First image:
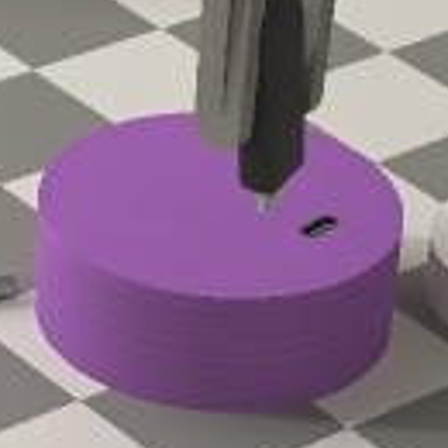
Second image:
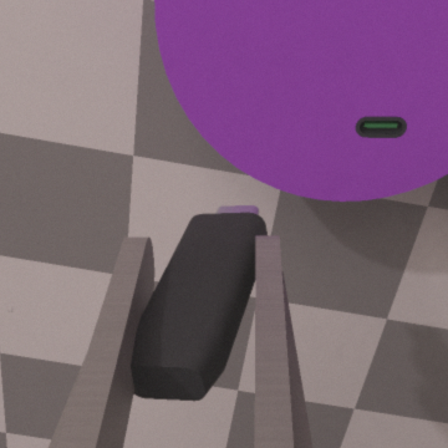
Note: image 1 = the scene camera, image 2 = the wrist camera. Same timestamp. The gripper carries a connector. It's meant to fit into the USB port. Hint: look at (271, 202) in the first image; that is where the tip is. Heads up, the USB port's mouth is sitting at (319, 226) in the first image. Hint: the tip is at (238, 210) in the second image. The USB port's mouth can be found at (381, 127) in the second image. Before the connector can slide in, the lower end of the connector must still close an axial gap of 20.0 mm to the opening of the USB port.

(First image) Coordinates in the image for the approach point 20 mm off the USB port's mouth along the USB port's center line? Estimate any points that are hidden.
(327, 138)
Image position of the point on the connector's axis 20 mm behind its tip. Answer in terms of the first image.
(271, 117)
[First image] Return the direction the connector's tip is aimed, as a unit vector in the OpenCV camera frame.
[-0.01, 0.67, 0.74]
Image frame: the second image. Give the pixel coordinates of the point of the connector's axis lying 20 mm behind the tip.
(211, 273)
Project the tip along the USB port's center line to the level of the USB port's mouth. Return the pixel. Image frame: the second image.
(245, 162)
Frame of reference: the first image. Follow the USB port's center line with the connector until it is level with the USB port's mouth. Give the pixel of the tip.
(264, 291)
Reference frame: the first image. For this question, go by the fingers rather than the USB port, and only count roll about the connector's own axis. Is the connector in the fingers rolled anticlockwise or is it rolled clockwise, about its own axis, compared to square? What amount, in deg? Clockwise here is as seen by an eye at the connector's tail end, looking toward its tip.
9° anticlockwise
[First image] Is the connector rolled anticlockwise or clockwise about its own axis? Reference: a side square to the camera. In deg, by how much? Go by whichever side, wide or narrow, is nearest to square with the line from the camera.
Hard to tell from this view: probably between 38° clockwise and 1° clockwise. I'd look again from closer, or from another side.
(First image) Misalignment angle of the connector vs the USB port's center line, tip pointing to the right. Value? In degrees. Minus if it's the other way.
4
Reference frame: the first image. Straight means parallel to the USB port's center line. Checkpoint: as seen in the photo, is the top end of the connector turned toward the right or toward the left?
left
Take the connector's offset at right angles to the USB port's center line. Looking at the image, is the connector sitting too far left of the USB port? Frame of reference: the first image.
Yes
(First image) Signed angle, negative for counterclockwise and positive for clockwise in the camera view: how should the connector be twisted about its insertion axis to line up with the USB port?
8°
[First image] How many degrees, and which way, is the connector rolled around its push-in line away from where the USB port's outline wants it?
8° counterclockwise.
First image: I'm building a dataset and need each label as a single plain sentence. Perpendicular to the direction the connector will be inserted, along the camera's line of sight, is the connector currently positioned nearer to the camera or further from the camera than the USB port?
It is positioned nearer to the camera.
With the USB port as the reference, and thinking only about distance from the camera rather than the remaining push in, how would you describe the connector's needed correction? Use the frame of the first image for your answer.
Further from the camera
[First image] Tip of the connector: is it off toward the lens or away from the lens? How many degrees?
Away from the lens, 8°
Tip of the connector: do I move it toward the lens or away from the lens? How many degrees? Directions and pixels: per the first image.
Toward the lens, 8°
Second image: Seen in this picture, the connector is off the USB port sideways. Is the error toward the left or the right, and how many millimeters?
Toward the left, 28 mm
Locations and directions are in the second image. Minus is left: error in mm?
-28 mm
